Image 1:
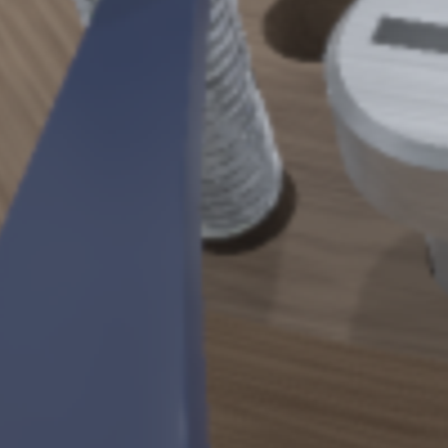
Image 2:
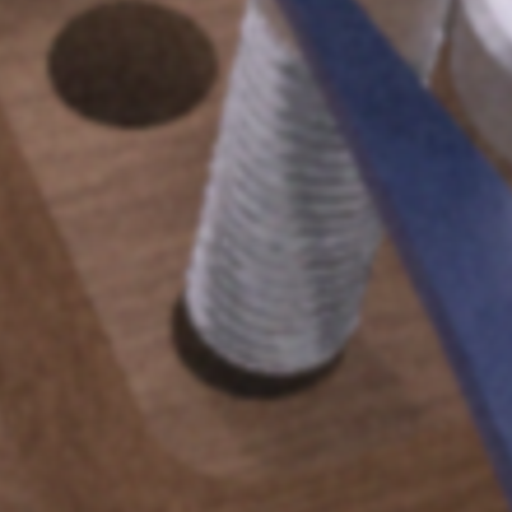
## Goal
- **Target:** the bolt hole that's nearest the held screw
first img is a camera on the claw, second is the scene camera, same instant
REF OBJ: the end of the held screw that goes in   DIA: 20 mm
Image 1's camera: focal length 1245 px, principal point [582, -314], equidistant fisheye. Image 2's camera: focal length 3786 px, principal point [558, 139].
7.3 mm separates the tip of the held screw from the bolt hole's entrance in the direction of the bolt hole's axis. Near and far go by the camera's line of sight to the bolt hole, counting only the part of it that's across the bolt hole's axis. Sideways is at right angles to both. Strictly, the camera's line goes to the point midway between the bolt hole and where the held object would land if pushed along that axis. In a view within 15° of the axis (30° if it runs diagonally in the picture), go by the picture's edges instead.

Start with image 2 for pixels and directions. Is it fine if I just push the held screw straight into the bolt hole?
Not yet. Tilt the held screw's top 6 deg left and 4 deg away from the camera, pivoting on its bottom. Shift the held screw 1.2 mm left and 1.9 mm away from the camera. Then push it straight in.
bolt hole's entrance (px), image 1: [231, 202]
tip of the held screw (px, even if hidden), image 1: [218, 184]
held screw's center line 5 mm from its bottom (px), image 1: [212, 166]
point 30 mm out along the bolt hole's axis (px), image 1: [189, 70]
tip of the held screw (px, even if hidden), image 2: [272, 302]
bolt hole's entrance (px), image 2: [260, 327]
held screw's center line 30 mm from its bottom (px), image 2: [311, 149]
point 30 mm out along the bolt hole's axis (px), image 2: [269, 160]
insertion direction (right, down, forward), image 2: [-0.09, 0.64, 0.76]
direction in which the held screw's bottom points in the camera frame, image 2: [-0.20, 0.57, 0.79]
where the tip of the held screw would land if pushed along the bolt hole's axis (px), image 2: [269, 341]
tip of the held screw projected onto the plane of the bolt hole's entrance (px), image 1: [228, 213]
